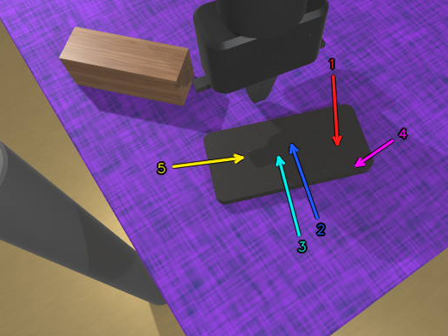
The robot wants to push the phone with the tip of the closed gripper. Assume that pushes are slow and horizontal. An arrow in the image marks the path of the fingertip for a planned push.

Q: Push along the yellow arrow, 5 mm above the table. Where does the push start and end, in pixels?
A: From (173, 166) to (242, 157)

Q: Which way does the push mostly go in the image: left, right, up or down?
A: right

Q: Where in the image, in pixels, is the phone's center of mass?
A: (287, 152)

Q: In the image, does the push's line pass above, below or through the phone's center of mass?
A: Through it

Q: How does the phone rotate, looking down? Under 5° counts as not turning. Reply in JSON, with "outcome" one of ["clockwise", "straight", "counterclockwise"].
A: {"outcome": "straight"}
